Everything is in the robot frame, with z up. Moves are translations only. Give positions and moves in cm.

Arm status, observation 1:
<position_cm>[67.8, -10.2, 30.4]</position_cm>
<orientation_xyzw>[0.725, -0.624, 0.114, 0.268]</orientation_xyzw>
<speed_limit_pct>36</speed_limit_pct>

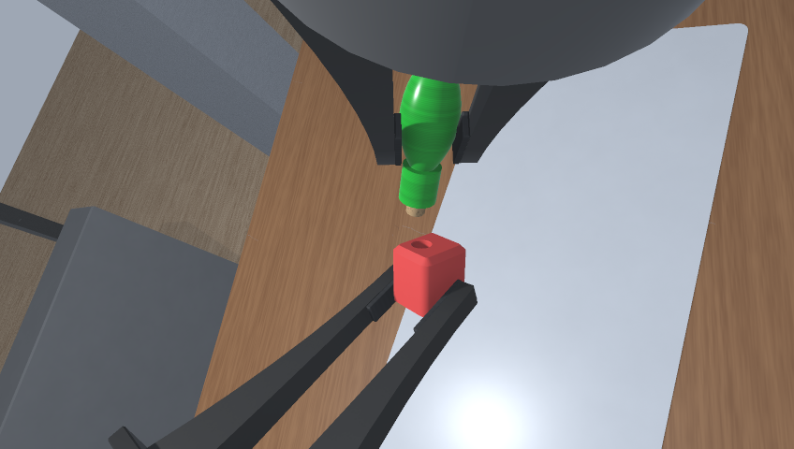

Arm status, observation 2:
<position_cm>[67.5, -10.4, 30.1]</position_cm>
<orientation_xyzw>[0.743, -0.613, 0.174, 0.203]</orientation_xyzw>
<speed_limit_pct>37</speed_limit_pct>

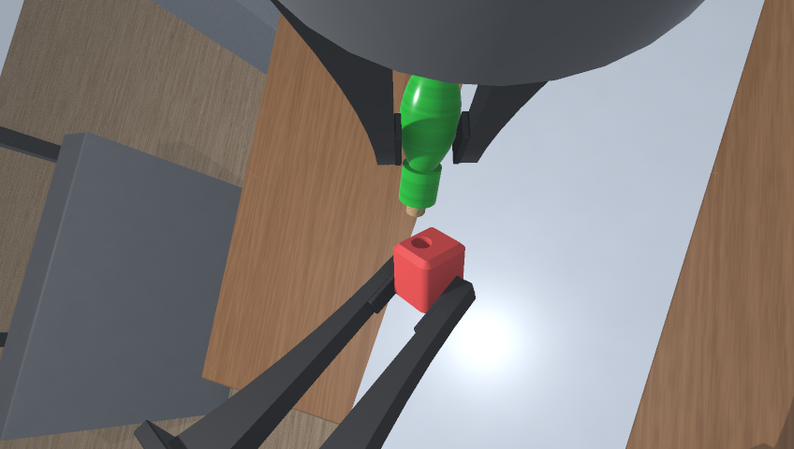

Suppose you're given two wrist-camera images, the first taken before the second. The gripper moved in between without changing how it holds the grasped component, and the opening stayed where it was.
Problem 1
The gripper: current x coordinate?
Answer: 67.5 cm
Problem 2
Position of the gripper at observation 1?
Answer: [67.8, -10.2, 30.4]
